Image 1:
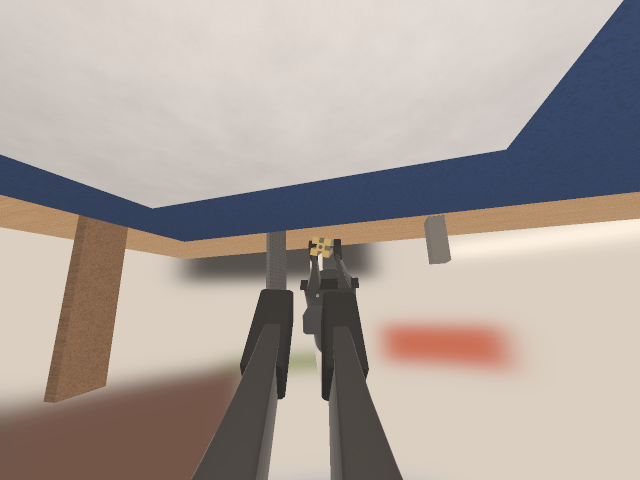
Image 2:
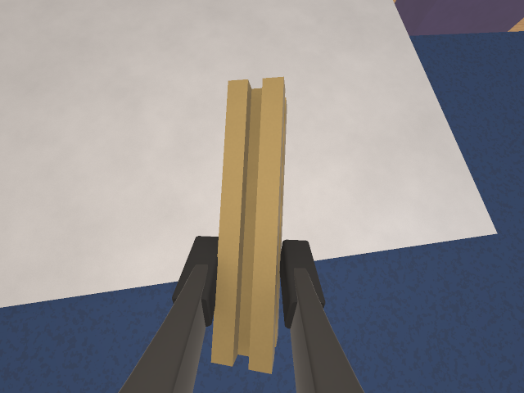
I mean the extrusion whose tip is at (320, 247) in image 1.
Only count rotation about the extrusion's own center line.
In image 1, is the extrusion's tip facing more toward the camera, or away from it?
Toward

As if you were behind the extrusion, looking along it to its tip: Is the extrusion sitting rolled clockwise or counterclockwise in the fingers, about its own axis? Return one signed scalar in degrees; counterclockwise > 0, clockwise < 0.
+12.3

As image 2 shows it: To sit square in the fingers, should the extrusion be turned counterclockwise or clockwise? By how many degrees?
Clockwise, 12.3°

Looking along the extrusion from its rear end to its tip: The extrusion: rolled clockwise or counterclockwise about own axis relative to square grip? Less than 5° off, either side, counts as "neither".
Counterclockwise
